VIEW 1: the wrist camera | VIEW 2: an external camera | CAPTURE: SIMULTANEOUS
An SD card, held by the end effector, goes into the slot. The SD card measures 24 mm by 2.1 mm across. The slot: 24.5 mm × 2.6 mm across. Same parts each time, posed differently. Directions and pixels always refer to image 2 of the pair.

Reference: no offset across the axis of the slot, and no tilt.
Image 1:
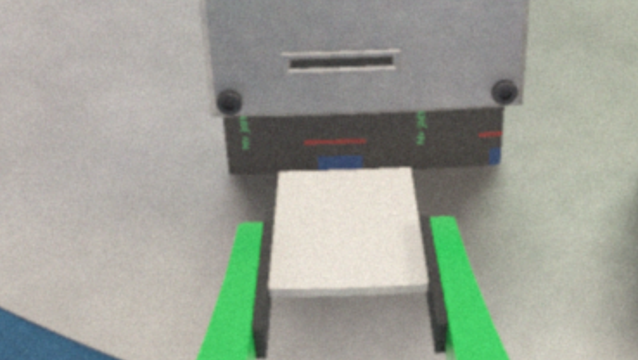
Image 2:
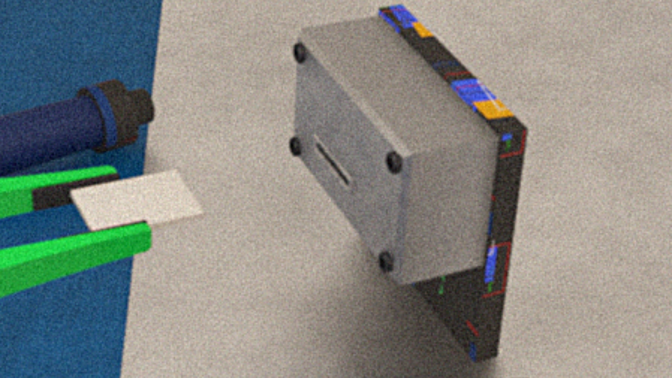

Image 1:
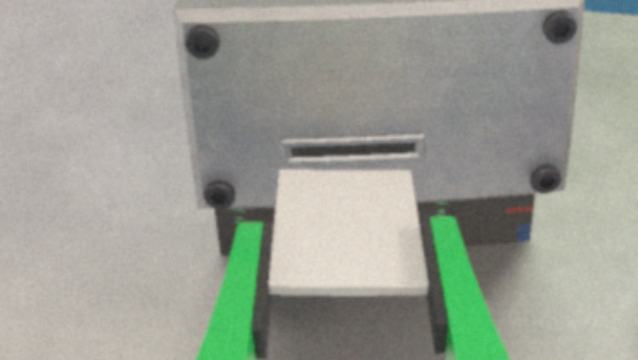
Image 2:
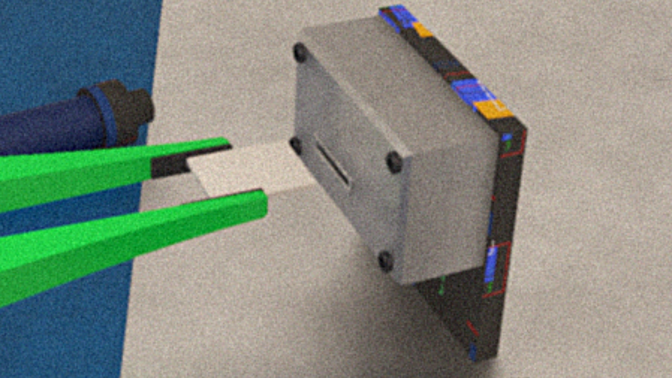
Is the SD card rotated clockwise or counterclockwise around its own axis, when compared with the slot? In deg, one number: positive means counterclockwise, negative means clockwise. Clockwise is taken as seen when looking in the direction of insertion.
-3
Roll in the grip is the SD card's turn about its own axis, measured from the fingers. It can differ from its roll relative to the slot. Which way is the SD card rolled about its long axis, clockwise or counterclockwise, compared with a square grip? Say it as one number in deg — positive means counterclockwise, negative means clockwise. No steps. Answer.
-3
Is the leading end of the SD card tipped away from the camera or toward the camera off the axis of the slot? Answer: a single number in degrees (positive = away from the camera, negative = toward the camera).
0
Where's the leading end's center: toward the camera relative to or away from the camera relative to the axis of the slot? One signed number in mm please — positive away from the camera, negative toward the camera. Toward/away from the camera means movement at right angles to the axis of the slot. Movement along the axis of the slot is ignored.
0.8
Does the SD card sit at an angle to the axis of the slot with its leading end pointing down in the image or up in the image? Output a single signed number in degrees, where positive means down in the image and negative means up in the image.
0
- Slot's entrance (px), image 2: (331,164)
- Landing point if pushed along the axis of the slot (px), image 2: (328,157)
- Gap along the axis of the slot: 9.4 mm

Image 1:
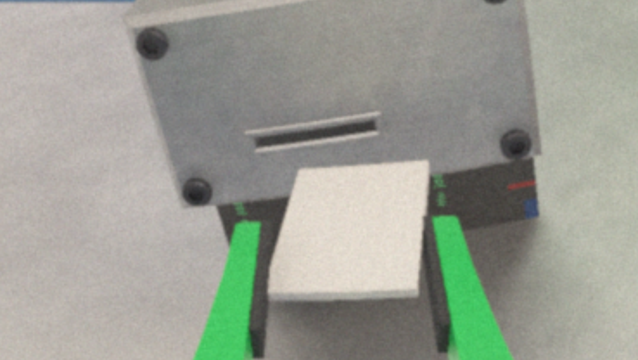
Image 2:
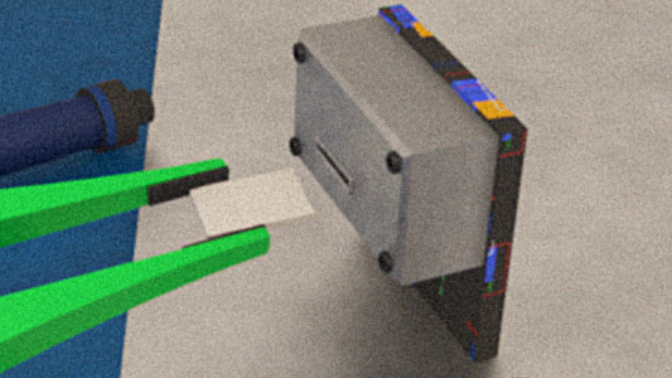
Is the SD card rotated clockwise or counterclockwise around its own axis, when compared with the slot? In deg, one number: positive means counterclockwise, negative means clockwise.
-1
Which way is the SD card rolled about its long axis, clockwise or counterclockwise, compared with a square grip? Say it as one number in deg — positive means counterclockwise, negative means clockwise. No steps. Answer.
9
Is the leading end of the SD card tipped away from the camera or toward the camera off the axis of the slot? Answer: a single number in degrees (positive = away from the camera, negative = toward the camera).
-9
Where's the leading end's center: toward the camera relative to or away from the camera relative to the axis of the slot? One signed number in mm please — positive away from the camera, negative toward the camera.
-7.1
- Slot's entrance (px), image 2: (331,164)
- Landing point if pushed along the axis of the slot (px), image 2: (344,184)
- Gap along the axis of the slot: 13.2 mm

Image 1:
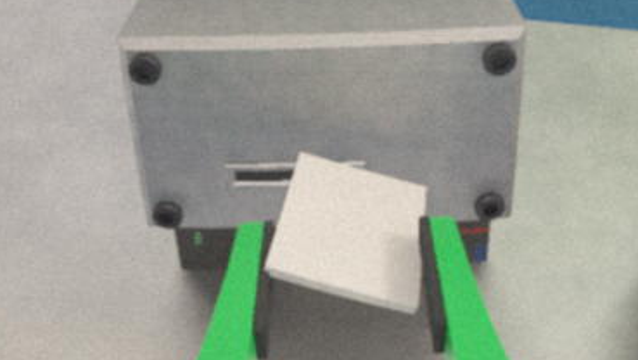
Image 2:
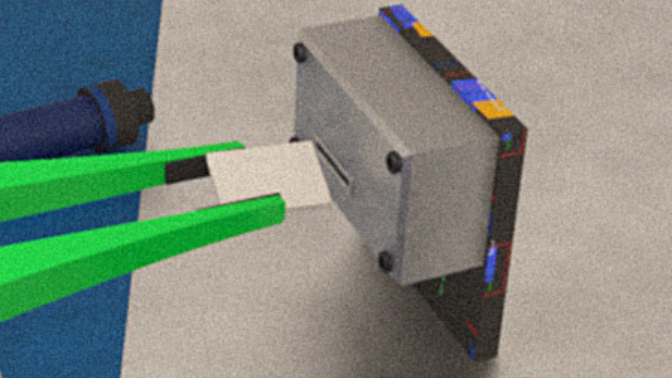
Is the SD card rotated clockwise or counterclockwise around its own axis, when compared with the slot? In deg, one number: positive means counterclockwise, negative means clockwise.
-17
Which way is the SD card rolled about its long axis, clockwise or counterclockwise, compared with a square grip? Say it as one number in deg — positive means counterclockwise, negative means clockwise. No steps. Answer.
-17
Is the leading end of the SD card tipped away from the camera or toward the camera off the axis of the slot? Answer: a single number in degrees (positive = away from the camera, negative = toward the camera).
-6
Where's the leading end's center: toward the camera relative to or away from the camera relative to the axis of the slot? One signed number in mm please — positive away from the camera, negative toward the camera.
-14.5
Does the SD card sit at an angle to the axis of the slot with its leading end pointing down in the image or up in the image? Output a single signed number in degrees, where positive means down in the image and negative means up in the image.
4
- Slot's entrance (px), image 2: (331,164)
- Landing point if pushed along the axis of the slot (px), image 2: (350,167)
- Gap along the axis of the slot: 9.3 mm

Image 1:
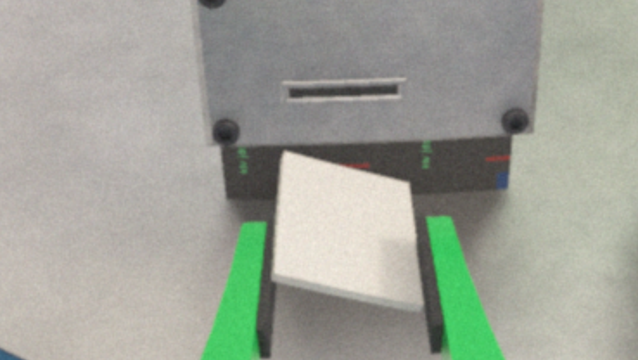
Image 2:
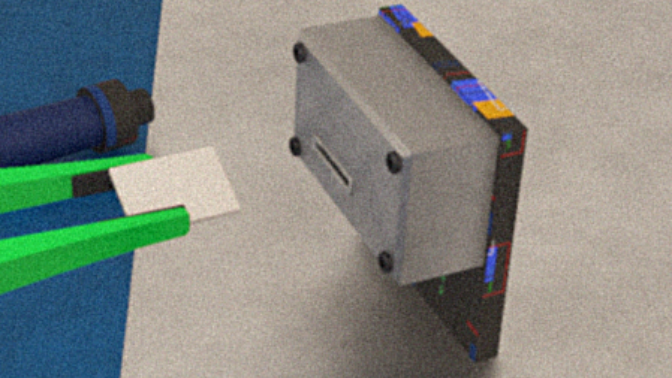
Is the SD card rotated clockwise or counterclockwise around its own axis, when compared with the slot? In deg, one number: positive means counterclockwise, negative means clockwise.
-20
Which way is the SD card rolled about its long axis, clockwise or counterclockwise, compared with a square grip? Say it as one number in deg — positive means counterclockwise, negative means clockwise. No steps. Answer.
-20
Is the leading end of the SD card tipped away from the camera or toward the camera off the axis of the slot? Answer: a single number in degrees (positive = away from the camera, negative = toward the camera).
-1
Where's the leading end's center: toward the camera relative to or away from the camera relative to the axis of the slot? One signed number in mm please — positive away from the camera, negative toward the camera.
-1.2
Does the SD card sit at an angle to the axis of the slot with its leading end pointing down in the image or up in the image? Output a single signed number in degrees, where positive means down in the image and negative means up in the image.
-1
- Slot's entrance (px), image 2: (331,164)
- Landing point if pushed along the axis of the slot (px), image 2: (331,157)
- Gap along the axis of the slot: 33.9 mm

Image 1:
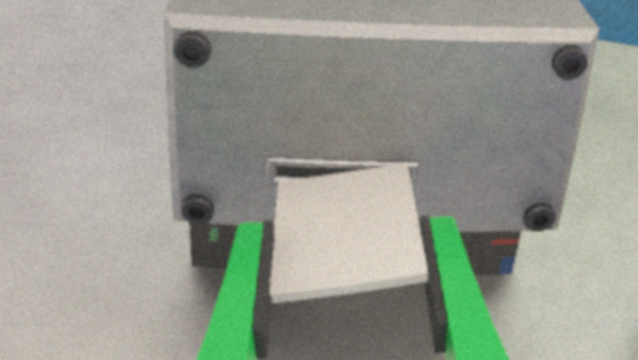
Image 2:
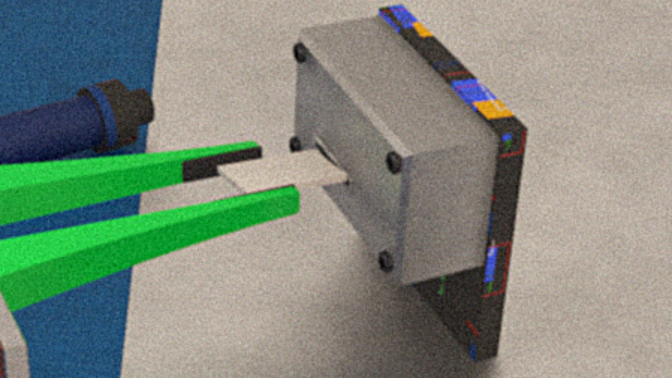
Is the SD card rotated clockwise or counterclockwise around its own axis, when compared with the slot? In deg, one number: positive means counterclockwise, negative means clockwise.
12
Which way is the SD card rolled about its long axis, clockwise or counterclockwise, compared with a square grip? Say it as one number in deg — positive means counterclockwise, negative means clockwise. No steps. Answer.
8
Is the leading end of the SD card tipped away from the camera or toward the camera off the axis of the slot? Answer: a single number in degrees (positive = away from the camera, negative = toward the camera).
2
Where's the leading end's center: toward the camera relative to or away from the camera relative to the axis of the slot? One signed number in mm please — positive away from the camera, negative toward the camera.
-0.2
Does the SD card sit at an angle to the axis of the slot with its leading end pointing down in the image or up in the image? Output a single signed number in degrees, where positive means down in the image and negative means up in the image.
1
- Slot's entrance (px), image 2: (331,164)
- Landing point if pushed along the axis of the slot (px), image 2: (331,164)
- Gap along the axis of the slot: 0.4 mm
